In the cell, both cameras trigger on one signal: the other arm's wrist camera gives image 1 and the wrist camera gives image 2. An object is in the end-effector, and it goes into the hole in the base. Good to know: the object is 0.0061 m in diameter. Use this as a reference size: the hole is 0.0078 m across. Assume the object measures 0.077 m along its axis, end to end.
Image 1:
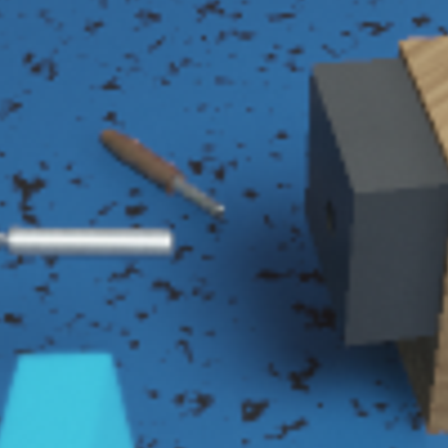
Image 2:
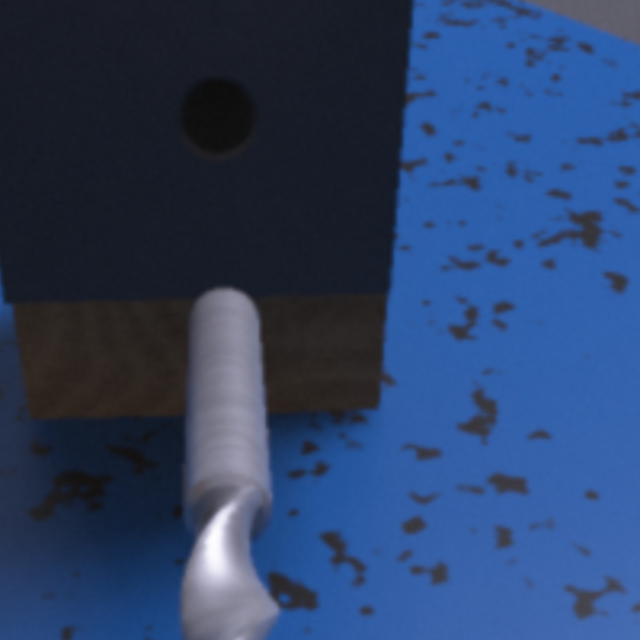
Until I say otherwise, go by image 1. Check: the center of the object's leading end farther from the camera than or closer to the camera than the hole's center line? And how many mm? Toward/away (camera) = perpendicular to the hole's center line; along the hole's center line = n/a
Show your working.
Image 1: leading end at (171, 243), hole at (330, 217)
Image 2: leading end at (224, 319), hole at (217, 119)
Let g be the gap along the axis, d the offset away from image 1's camera, and s the offset downward in image 1
s ≈ 2.0 mm
In image 1 it looks 35.1 mm out along the axis: 0.98 g + 0.18 d = 35.1
In image 2 it looks 0.0 mm across the axis (right is positive): -0.75 d + 0.66 s = 0.0
Solving: g = 35.5 mm, d = 1.8 mm
=> Farther, 1.8 mm

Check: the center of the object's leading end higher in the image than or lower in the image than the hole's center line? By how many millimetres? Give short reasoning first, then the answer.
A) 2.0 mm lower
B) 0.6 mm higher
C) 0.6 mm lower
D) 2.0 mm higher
Leading end at (171, 243), hole at (330, 217)
Gap along the axis ≈ 35.4 mm
Pushed straight in, it lands at (329, 226)
Its miss has a component of 9.1 px down in the image
Scale that way ≈ 4.46 px/mm
Offset = 9.1 / 4.46 = 2.0 mm
=> A

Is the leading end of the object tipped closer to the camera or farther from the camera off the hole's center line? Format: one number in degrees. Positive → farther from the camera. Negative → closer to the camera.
6

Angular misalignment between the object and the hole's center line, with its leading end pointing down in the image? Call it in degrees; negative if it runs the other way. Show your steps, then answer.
Leading end at (171, 243)
30 mm back along its center line: (29, 241)
If it were straight, that would be at (29, 258)
The difference has a component of 16.9 px up in the image
At about 4.7 px/mm, that's 16.9 / 4.7 = 3.6 mm
Its rear end leans asin(3.6 / 30) = 7° that way, so its leading end points down in the image
=> 7

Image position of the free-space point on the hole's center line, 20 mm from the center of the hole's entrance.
(241, 226)

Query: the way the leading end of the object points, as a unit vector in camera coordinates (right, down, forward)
[0.94, 0.02, 0.35]

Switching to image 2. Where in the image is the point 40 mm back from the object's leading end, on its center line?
(228, 560)

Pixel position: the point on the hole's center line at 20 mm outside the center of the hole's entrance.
(220, 209)

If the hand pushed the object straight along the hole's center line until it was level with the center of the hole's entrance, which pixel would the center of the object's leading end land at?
(218, 144)

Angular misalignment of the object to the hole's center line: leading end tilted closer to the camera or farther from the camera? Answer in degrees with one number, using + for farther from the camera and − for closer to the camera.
9

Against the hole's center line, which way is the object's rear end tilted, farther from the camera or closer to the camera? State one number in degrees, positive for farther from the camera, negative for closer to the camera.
-9
